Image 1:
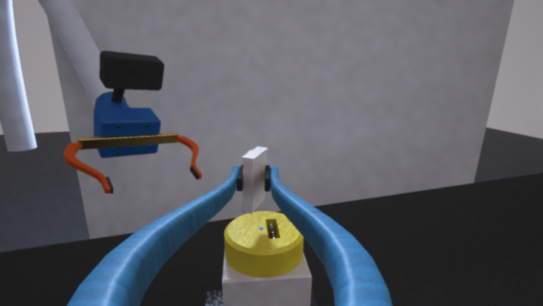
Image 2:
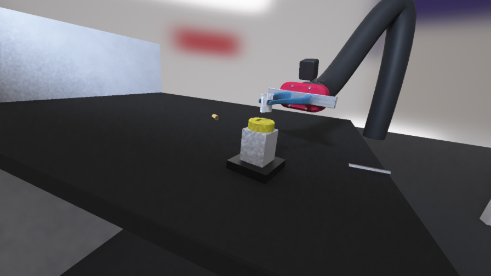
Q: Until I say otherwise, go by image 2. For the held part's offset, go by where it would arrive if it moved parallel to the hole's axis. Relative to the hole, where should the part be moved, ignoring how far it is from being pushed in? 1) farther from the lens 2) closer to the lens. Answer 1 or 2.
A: 1
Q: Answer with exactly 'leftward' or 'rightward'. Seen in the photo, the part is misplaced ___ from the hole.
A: rightward
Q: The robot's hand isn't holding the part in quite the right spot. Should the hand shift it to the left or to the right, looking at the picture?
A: It should shift it to the left.
